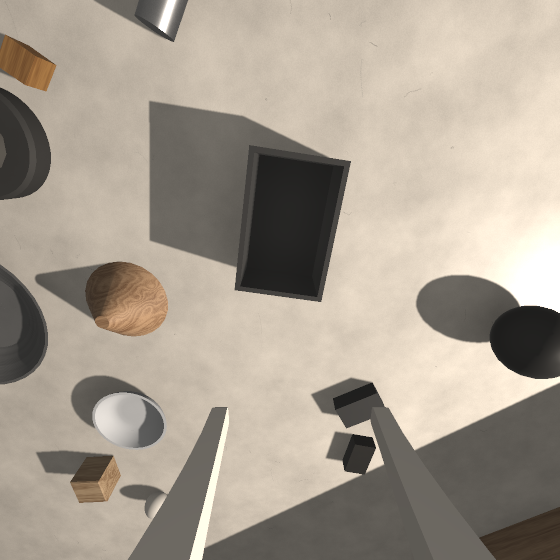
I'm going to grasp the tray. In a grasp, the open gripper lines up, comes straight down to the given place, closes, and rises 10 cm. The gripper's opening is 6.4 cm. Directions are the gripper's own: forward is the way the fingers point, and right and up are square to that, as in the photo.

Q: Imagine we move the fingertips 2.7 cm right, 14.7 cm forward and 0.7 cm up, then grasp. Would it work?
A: No
